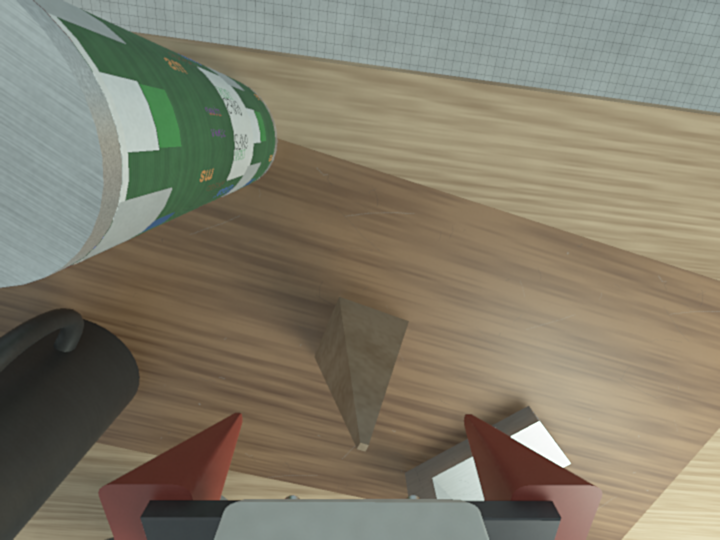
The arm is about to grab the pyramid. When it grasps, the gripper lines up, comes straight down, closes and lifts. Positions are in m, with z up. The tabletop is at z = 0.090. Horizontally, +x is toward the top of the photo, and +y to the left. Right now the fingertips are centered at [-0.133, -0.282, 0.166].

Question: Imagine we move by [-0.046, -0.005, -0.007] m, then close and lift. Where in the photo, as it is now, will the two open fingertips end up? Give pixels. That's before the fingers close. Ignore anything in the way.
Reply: [268, 478] and [459, 478]

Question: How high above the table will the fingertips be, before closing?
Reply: 0.068 m

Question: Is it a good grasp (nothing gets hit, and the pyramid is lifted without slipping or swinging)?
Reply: No

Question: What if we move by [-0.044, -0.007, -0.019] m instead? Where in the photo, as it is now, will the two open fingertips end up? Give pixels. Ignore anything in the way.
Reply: [276, 455] and [457, 455]

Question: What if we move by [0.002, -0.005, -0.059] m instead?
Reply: [281, 338] and [444, 339]

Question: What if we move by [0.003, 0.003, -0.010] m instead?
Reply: [242, 395] and [453, 396]

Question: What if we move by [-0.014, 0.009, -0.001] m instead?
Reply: [225, 439] and [439, 440]

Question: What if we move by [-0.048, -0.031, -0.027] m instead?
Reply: [324, 446] and [496, 447]

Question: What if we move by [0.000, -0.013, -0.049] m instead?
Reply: [291, 350] and [461, 352]

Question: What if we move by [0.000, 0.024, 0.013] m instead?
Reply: [171, 441] and [413, 442]

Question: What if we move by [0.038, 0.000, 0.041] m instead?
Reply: [181, 419] and [519, 421]
